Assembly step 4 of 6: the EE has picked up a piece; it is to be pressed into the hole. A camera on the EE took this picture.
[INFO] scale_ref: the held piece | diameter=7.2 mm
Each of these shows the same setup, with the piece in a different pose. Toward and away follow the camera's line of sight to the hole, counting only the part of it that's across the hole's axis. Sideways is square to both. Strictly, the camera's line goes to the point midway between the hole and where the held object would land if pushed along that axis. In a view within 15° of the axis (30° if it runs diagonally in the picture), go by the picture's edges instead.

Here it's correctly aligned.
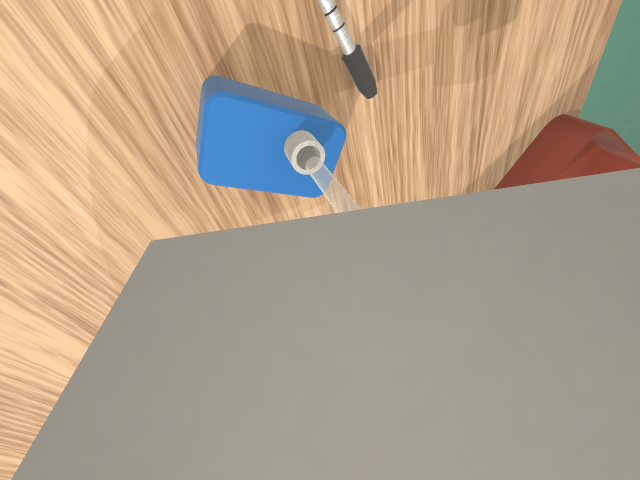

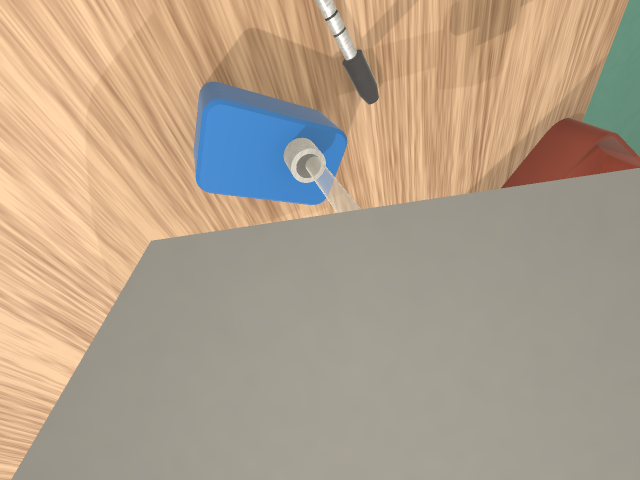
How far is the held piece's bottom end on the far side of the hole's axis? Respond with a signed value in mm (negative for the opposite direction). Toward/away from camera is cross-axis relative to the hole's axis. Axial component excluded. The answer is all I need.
-0.4
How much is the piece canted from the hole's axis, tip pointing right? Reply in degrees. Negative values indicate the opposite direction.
0
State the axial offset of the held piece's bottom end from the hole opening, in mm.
1.9

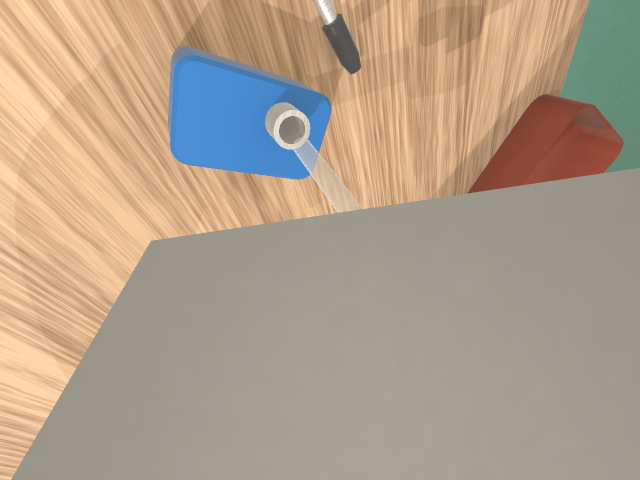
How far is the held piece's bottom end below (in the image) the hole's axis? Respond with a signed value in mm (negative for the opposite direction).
3.7
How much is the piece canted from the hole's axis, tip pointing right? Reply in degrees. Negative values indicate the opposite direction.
-2
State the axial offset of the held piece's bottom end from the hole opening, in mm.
7.8

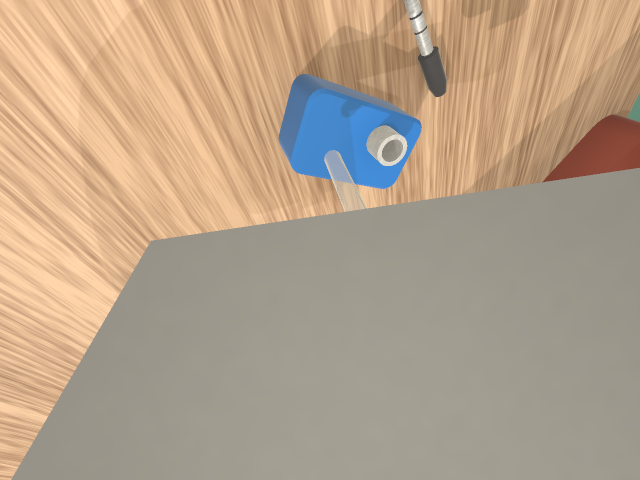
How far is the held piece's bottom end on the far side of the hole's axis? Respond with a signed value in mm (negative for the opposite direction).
-27.3
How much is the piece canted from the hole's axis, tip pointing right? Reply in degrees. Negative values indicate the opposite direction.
6
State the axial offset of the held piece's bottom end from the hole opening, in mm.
8.0

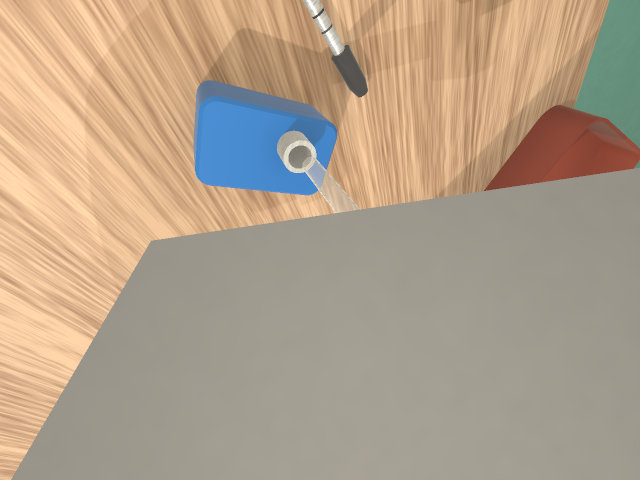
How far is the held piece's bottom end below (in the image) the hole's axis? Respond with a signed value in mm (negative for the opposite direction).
-2.2
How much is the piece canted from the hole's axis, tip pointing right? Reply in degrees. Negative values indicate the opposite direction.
-2
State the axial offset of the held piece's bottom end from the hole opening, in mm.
13.2

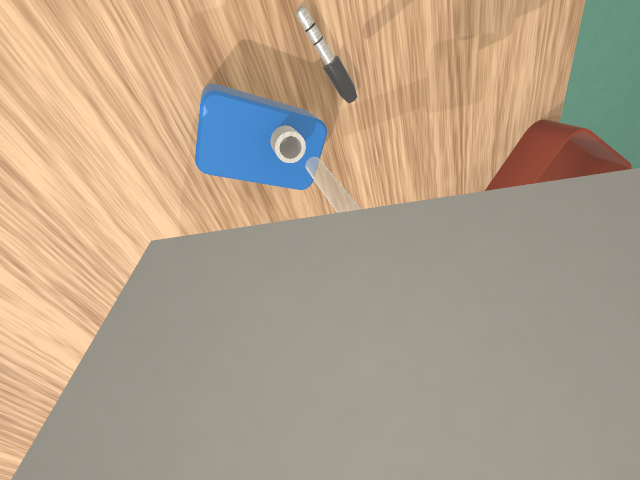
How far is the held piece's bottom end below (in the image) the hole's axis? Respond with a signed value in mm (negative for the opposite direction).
-0.6
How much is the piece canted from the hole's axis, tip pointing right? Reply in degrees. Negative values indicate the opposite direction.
-2
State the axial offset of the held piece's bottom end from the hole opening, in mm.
29.4

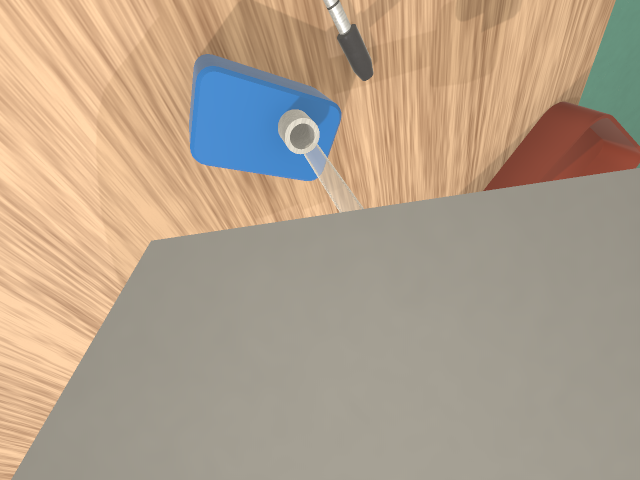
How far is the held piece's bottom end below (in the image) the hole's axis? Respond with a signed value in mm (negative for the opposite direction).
1.9
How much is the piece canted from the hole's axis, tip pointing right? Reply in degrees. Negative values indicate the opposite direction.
-1
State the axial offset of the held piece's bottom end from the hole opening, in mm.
11.8
